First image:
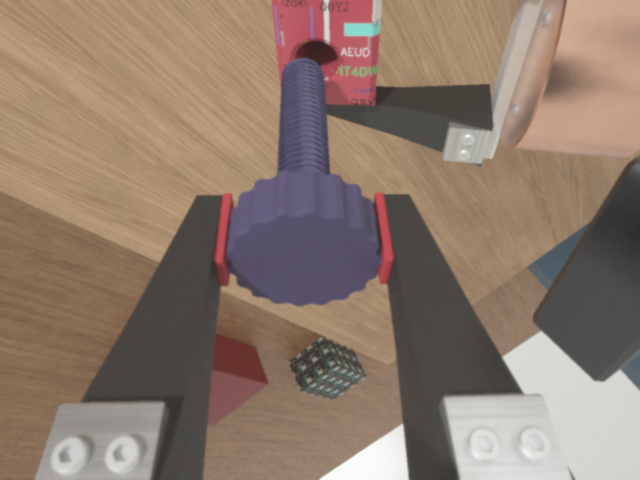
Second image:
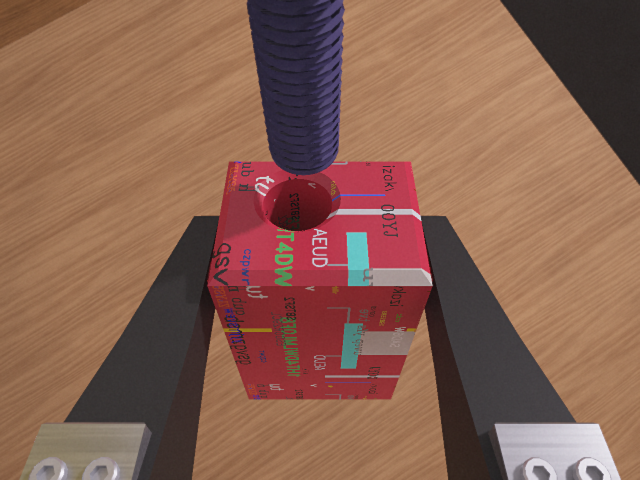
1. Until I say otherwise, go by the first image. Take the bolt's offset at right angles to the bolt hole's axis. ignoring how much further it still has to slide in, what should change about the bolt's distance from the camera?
make it farther
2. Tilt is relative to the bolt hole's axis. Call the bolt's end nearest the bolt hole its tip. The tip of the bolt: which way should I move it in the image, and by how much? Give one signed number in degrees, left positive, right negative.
-7°
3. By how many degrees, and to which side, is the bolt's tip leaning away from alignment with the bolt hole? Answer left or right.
7 degrees, left
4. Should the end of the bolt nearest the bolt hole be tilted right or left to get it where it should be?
right
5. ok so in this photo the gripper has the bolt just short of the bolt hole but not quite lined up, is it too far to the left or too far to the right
too far to the left
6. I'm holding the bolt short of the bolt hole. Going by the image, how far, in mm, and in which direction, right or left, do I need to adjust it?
4 mm, right
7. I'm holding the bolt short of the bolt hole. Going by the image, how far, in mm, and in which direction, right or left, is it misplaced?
4 mm, left
